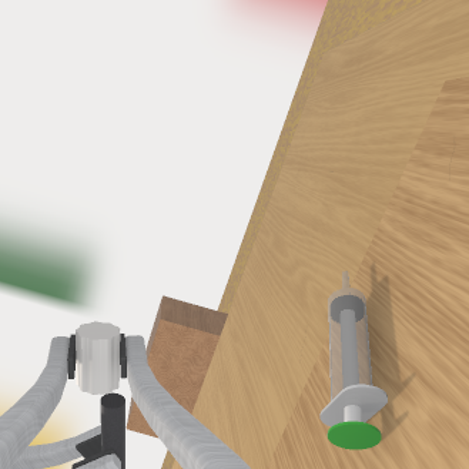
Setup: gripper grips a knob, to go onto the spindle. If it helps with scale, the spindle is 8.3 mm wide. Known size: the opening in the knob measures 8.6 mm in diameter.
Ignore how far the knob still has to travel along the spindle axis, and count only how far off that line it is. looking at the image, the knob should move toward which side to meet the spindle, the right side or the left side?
the right side

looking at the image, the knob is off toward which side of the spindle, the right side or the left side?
the left side

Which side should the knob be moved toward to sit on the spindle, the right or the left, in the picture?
right

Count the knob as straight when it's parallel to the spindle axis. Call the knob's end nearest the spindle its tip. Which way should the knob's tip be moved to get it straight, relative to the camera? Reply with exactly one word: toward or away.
away

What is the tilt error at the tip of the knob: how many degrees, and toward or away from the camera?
7° toward the camera

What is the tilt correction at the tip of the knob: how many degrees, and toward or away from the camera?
7° away from the camera

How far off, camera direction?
2.4 mm too far from the camera.
